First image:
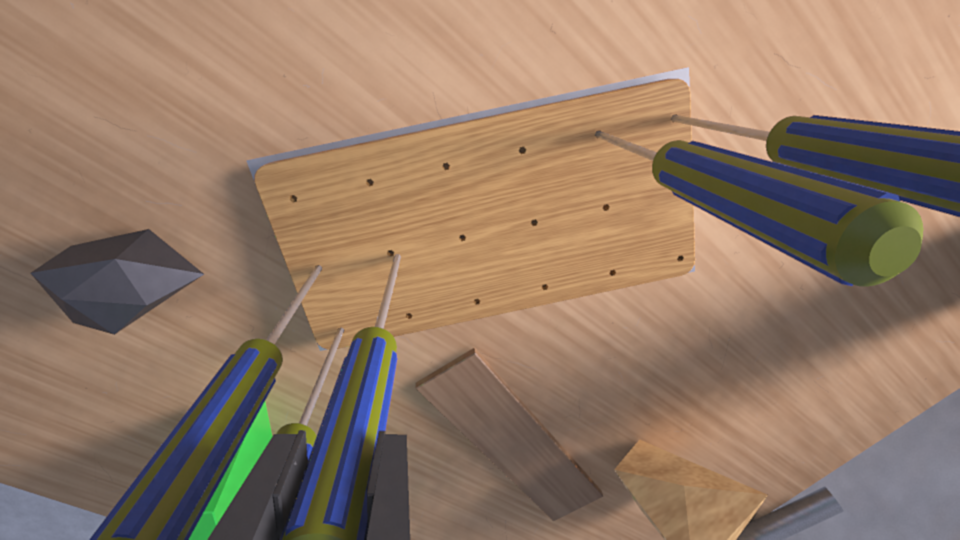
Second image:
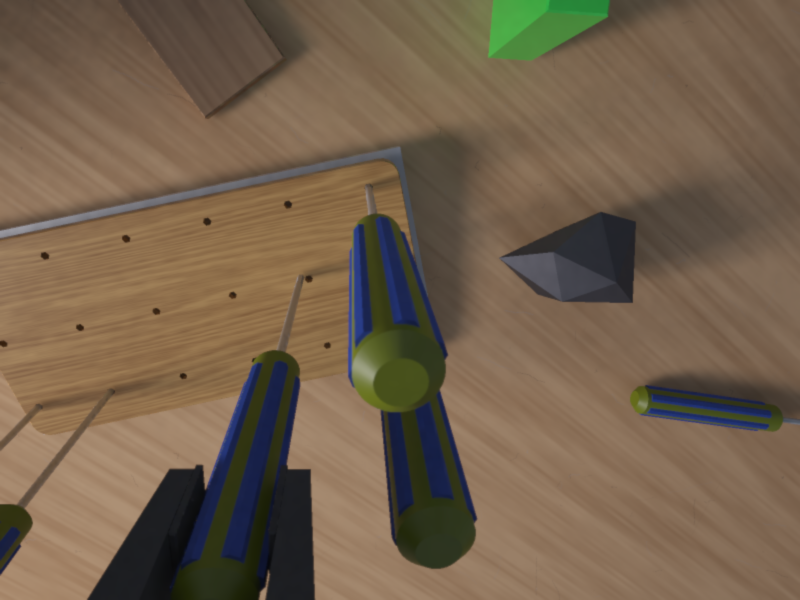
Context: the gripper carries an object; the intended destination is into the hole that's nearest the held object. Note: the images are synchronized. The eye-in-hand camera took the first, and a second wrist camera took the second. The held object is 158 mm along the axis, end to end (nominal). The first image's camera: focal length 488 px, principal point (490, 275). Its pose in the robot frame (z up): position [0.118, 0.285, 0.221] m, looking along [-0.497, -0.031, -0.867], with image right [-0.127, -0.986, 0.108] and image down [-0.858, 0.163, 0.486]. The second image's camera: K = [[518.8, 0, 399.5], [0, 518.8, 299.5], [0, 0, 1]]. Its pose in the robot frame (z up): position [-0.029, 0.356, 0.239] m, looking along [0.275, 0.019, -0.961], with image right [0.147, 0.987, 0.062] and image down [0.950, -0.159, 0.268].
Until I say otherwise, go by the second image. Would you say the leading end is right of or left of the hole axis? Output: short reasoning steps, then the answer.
Leading end at (300, 277), hole at (308, 279)
Gap along the axis ≈ 1.1 mm
Pushed straight in, it lands at (301, 276)
Its miss has a component of 8.2 px left
Scale that way ≈ 2.31 px/mm
Offset = 8.2 / 2.31 = 3.5 mm
Final answer: Left
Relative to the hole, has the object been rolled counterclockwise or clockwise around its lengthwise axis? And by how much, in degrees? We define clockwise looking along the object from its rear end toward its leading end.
Unclear from this view: probably between 34 degrees clockwise and 2 degrees counterclockwise. A closer look or another angle would help.
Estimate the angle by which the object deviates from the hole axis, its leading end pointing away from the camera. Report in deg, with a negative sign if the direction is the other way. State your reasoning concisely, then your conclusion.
If it were straight, the object would be seen about 21° from end-on
It's seen about 21° from end-on
Its rear end leans 21 - 21 = 0°
Final answer: 0
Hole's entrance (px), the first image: (390, 253)
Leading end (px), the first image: (397, 256)
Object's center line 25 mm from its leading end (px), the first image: (392, 277)
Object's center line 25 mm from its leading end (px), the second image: (295, 298)
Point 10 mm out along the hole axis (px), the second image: (307, 287)
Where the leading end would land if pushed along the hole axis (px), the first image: (397, 255)
